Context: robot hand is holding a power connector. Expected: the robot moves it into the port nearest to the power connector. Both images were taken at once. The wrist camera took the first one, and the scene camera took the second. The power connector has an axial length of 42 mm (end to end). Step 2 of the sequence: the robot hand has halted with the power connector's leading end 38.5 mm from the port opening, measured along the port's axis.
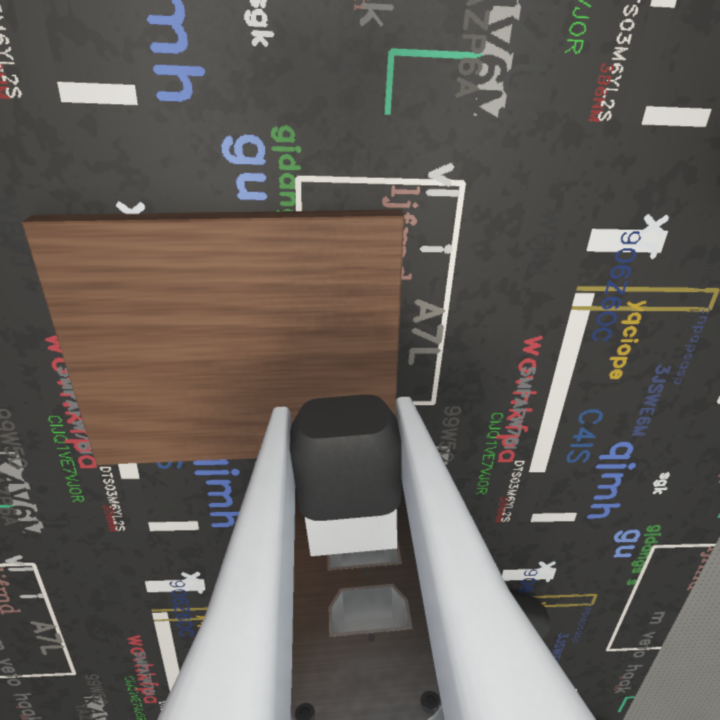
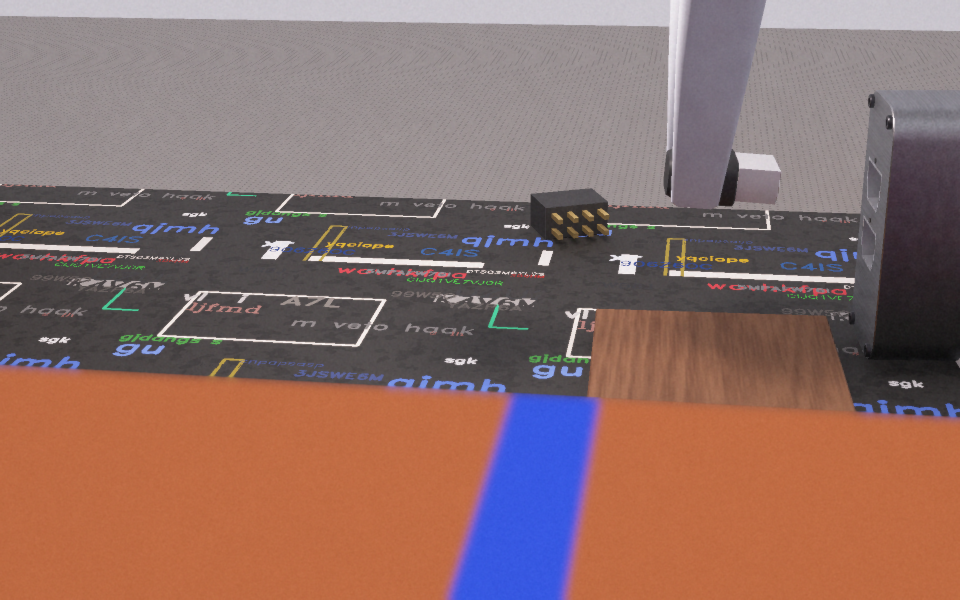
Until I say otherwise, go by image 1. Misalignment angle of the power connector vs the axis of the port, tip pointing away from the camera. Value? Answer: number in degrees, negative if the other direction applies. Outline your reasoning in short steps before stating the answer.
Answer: Tip at (352, 530)
30 mm back along its center line: (346, 452)
If it were straight, that would be at (346, 446)
The difference has a component of 5.9 px toward the camera
At about 2.63 px/mm, that's 5.9 / 2.63 = 2.2 mm
Its tail end leans asin(2.2 / 30) = 4° that way, so its tip points away from the camera
Answer: 4
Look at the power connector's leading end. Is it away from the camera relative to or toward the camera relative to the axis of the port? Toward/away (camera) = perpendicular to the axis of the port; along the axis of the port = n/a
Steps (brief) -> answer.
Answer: Image 1: tip at (352, 530), port at (368, 608)
Image 2: tip at (775, 180), port at (873, 185)
Let g be the gap along the axis, d the offset away from image 1's camera, and s the offset to the right in image 1
s ≈ -3.4 mm
In image 1 it looks 19.8 mm out along the axis: 0.58 g + 0.82 d + 0.01 s = 19.8
In image 2 it looks 36.8 mm out along the axis: 0.98 g + 0.06 d + 0.2 s = 36.8
Solving: g = 38.4 mm, d = -3.0 mm
Answer: Toward
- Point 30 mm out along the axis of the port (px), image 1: (365, 543)
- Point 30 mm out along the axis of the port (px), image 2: (795, 185)
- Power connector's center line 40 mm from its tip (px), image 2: (671, 172)
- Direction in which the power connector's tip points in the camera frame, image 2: [1.00, 0.08, -0.03]
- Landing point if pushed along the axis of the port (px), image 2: (875, 181)
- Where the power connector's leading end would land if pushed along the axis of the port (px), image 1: (358, 617)
